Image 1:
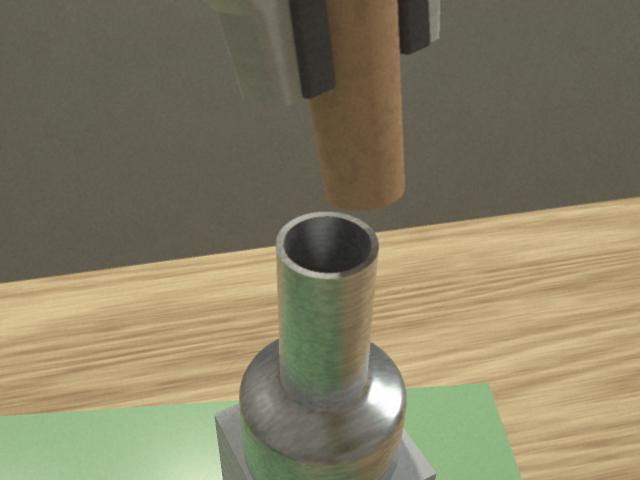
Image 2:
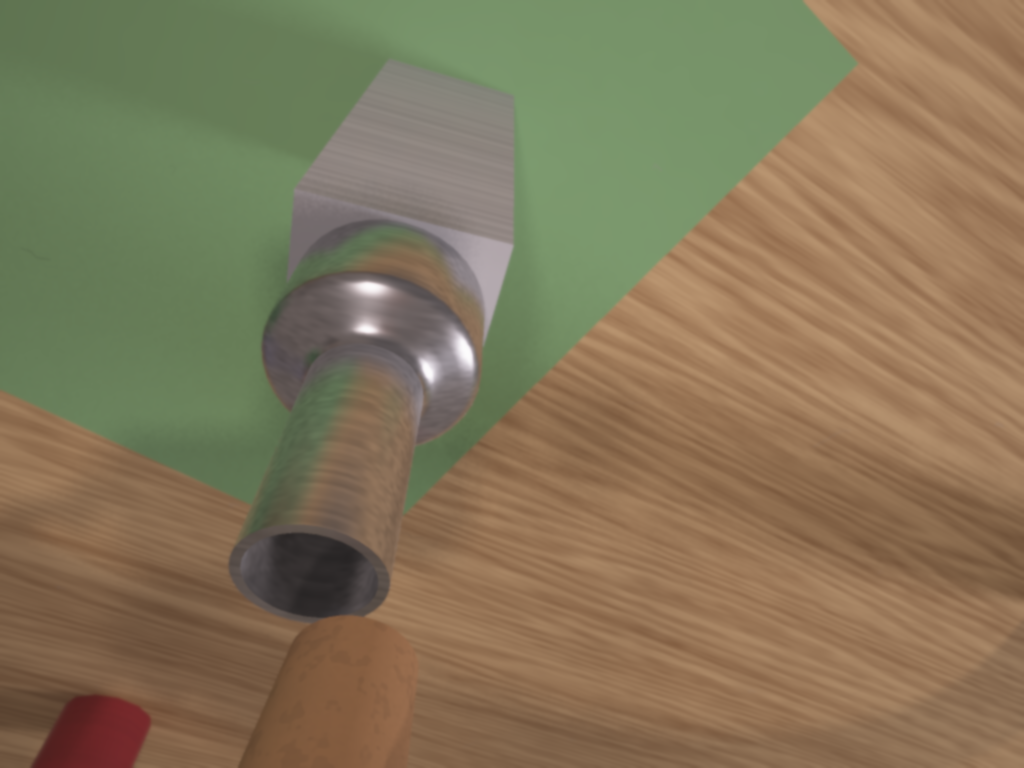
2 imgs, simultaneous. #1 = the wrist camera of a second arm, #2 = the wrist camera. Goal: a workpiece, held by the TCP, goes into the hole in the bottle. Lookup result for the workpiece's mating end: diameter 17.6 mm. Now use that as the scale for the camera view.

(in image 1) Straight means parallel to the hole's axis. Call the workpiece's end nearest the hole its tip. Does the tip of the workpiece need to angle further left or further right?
Further left
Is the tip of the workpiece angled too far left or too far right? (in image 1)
Too far right
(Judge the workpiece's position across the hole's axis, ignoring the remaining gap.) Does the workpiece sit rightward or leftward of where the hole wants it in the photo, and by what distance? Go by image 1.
Rightward, 7.2 mm
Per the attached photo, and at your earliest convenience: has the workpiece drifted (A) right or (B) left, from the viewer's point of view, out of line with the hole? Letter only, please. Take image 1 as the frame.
A
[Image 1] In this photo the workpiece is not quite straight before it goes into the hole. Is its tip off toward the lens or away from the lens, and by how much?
Toward the lens, 8°
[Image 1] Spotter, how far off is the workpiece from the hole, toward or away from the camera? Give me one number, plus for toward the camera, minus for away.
-3.9 mm
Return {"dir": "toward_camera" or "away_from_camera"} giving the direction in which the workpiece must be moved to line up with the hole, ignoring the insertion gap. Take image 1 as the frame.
{"dir": "toward_camera"}
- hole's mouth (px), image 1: (327, 243)
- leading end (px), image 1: (364, 191)
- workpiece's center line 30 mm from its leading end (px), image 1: (349, 46)
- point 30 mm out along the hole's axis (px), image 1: (331, 118)
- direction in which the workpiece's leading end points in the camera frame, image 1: [0.13, 0.85, 0.51]
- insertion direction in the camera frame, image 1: [-0.02, 0.77, 0.64]
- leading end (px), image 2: (353, 664)
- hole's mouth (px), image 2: (310, 577)
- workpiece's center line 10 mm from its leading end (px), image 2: (334, 736)
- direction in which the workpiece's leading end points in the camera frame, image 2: [0.00, -0.42, 0.91]
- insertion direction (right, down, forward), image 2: [0.00, -0.60, 0.80]
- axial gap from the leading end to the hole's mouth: 0.0112 m
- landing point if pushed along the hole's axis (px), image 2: (369, 589)
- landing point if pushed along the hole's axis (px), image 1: (361, 233)
